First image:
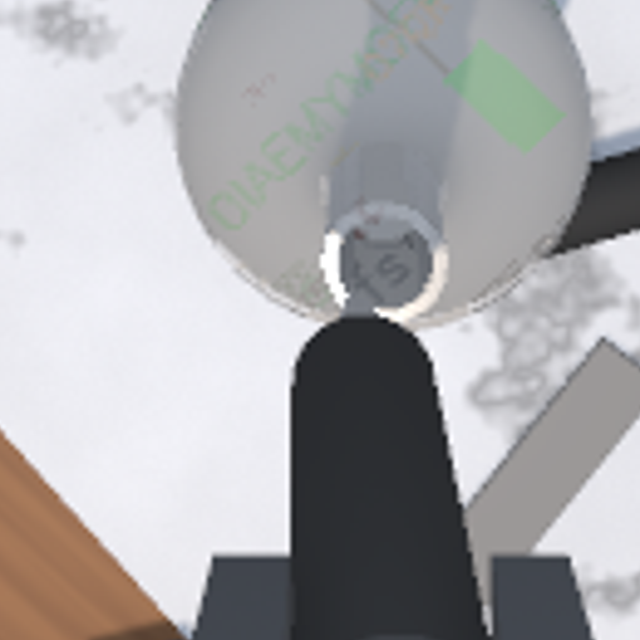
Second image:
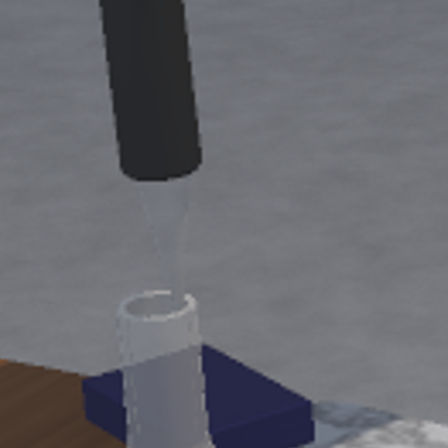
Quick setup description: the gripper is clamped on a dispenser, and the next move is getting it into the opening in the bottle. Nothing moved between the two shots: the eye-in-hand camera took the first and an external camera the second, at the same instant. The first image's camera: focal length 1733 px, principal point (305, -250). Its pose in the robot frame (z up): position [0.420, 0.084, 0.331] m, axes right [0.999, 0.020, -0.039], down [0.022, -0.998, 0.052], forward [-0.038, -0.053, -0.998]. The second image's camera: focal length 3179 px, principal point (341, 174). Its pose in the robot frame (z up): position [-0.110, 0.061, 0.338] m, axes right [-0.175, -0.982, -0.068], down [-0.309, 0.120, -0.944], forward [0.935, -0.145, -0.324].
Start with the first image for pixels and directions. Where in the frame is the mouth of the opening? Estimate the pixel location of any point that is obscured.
(385, 263)
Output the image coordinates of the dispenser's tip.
(355, 297)
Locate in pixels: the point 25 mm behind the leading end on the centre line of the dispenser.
(363, 382)
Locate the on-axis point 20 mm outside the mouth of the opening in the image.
(386, 329)
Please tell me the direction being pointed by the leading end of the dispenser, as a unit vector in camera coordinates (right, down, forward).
[-0.01, -0.03, 1.00]
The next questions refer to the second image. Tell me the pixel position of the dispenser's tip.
(178, 301)
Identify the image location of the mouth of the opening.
(156, 305)
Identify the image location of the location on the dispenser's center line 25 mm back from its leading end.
(162, 168)
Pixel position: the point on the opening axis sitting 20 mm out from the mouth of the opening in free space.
(146, 200)
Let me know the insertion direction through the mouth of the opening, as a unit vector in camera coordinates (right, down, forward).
[0.07, 0.94, 0.32]
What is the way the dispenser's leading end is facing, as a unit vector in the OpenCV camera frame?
[0.10, 0.95, 0.29]
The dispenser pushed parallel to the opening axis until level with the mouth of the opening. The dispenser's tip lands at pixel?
(179, 309)
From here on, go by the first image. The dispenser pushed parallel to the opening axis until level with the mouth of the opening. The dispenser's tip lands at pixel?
(355, 293)
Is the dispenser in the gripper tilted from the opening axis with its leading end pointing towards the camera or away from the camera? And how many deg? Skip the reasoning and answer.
1° away
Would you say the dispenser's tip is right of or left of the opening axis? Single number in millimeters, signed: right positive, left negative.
-3.5
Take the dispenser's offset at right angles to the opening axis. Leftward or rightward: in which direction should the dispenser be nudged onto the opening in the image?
Rightward
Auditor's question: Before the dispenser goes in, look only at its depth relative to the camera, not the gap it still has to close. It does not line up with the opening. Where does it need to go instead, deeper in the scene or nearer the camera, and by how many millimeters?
Nearer the camera, 3.7 mm
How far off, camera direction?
3.7 mm too far from the camera.
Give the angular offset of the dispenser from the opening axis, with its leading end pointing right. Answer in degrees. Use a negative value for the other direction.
-3
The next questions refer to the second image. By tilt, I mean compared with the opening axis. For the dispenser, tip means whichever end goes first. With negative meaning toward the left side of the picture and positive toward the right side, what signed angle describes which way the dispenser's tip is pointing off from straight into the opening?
+2°
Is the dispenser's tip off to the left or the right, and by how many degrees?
The right, 2°
